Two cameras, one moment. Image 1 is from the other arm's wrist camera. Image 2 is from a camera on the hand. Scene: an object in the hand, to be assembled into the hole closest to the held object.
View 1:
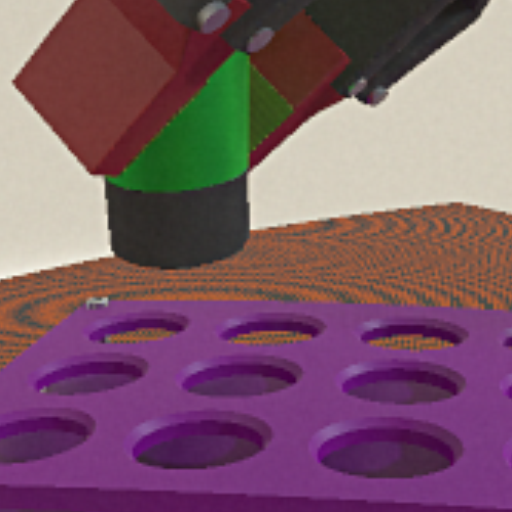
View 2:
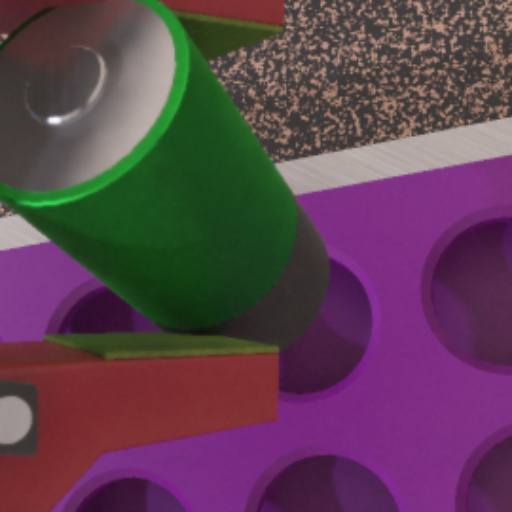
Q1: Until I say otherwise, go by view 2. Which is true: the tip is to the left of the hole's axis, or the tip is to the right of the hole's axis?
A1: Right
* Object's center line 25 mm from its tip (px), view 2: (172, 202)
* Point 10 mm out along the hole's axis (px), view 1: (194, 391)
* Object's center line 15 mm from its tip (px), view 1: (175, 165)
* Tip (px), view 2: (244, 281)
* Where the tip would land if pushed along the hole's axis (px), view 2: (305, 320)

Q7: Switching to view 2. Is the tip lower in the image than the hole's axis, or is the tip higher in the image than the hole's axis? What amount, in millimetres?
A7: 0.1 mm lower
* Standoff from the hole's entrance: 40.7 mm
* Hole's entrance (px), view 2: (299, 320)
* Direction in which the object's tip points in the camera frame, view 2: [0.36, 0.43, 0.83]

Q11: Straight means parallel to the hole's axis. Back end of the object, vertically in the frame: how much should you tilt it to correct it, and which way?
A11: 13°, down
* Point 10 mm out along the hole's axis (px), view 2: (286, 312)
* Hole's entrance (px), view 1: (197, 437)
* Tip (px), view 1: (179, 239)
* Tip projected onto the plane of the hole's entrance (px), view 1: (192, 437)
